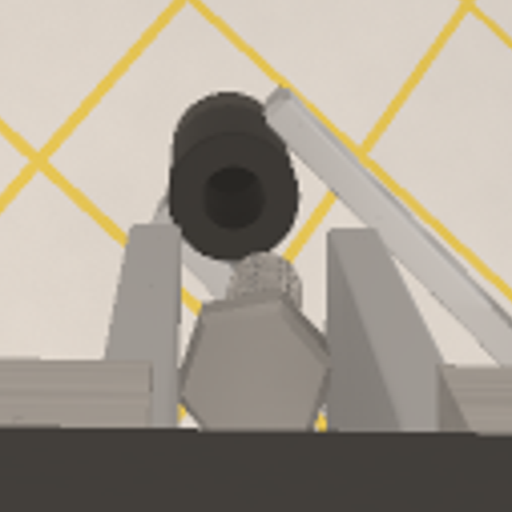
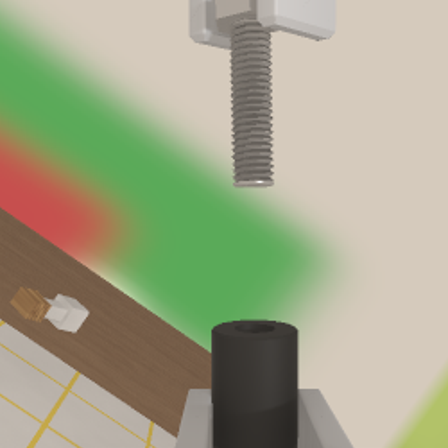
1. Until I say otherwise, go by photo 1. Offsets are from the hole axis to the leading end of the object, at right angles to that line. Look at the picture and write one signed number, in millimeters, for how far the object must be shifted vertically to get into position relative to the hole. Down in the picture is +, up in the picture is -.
-3.6 mm
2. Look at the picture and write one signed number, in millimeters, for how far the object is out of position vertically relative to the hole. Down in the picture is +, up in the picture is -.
+3.6 mm
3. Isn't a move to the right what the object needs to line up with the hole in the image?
No
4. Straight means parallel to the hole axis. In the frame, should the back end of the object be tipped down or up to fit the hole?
down
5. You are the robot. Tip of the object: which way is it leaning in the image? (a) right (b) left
a
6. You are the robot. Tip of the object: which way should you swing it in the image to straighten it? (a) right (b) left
b
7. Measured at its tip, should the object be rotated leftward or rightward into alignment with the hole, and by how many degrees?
Leftward, 4°
